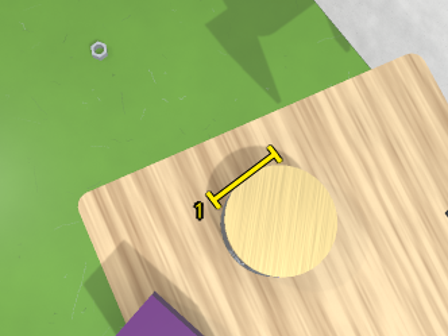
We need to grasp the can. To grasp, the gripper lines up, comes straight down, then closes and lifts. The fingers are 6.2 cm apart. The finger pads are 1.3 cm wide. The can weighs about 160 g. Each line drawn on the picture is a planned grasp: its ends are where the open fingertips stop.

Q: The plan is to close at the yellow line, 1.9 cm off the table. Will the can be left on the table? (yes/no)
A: yes
